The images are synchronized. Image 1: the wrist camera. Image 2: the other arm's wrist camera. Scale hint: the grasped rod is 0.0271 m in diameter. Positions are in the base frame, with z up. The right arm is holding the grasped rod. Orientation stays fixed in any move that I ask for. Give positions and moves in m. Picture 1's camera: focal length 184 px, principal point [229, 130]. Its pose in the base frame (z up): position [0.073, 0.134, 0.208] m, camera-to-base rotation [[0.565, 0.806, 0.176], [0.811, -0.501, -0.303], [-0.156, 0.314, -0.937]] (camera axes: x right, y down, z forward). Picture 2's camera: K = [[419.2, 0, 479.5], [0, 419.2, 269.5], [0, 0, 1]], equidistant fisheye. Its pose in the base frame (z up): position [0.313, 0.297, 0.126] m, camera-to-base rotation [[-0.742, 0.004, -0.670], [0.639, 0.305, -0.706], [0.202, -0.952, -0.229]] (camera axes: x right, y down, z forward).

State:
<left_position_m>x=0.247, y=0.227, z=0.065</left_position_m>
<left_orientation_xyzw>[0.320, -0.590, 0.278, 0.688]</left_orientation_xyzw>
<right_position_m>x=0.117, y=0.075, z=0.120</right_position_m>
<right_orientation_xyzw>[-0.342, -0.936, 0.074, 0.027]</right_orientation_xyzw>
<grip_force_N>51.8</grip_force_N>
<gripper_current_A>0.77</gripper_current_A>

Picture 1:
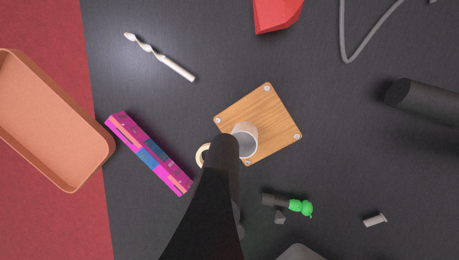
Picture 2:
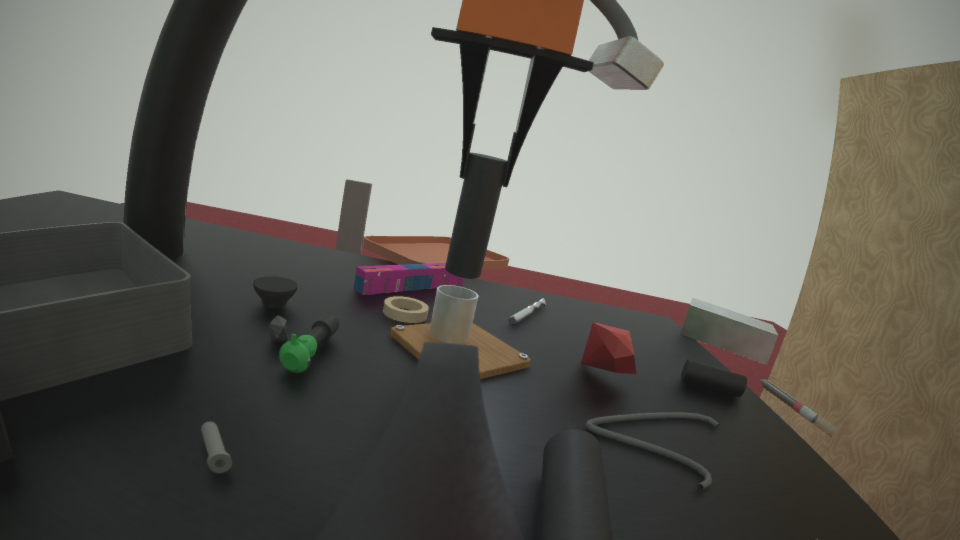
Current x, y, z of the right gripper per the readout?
x=0.117, y=0.075, z=0.120
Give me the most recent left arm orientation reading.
[0.320, -0.590, 0.278, 0.688]
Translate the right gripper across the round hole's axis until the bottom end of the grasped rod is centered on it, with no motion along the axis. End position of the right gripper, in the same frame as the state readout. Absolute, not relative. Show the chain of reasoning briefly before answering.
Now at x=0.117, y=0.075, z=0.120
Move by x=0.011, y=0.011, z=0.000
x: 0.117 + 0.011 = 0.128
y: 0.075 + 0.011 = 0.086
z: 0.120 + 0.000 = 0.120
Answer: x=0.128, y=0.086, z=0.120
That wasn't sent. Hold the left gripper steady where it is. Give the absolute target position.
x=0.247, y=0.227, z=0.065
